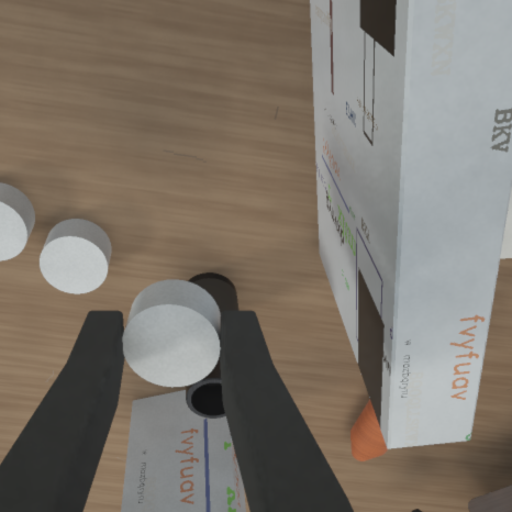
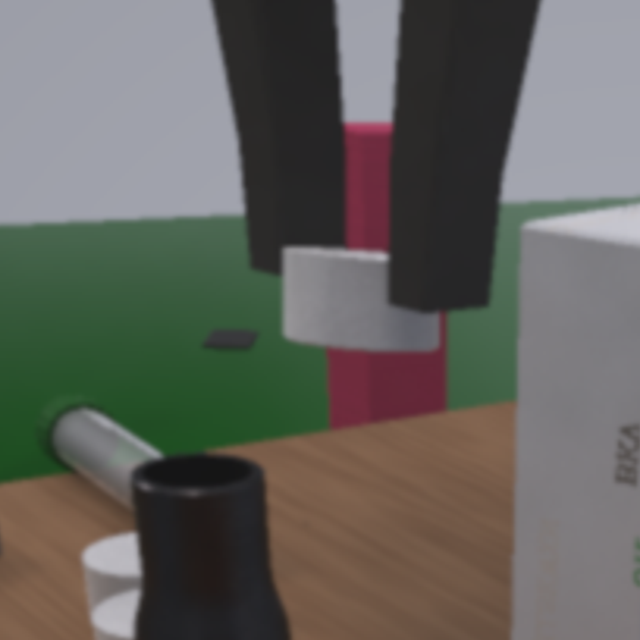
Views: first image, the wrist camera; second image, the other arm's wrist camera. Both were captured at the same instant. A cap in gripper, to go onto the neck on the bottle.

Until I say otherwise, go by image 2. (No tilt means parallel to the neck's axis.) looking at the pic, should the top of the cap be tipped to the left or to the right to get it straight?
left

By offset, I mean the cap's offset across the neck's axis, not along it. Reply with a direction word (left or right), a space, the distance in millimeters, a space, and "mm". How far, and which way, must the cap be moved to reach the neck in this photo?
left 23.7 mm

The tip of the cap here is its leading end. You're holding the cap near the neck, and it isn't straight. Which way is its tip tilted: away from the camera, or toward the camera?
toward

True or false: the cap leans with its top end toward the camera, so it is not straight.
False

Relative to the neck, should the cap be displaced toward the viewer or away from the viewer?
Toward the viewer

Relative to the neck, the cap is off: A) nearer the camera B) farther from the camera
B

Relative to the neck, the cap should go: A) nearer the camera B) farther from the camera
A
